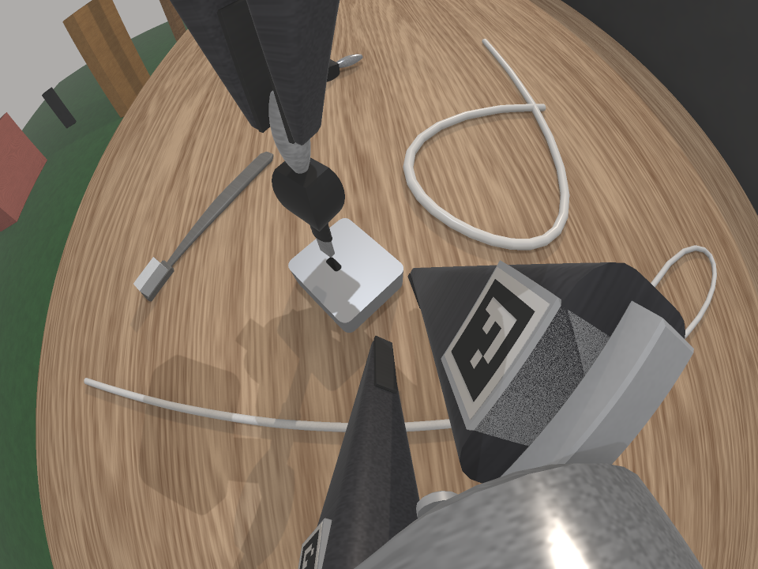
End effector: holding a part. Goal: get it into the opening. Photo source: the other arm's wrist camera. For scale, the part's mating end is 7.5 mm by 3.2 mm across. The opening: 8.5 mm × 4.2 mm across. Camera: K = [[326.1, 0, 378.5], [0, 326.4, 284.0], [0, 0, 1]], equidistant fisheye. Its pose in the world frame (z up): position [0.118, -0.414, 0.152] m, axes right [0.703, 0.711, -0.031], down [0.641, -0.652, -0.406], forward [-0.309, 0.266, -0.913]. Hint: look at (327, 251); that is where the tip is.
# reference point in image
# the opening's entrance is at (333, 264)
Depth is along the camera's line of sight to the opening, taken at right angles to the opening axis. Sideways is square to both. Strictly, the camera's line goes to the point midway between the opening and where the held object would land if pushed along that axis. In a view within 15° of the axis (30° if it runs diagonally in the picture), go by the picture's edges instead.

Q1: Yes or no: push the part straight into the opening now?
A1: No. Twist the part 7° clockwise, as seen from its rear end. Move the part 0.9 mm to the right and 2.2 mm nearer to the camera. Then slide it straight in.

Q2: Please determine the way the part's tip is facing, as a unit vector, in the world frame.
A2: [-0.01, 0.00, -1.00]

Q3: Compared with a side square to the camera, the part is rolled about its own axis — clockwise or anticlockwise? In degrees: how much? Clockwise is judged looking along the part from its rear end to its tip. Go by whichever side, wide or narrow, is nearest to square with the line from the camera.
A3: Anticlockwise, 32°

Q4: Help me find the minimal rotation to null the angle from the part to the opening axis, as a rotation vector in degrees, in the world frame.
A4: [0, -1, 0]

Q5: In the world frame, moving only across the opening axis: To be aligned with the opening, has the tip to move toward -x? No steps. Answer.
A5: No

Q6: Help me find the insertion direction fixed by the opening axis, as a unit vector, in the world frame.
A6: [0.00, 0.00, -1.00]
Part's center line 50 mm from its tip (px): (303, 176)
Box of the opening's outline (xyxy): [326, 257, 341, 271]
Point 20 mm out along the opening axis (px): (326, 242)
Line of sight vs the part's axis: 31°
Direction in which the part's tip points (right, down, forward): [0.02, 0.40, 0.92]
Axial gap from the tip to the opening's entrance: 9.3 mm
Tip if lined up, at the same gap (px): (330, 254)
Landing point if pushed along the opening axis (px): (330, 261)
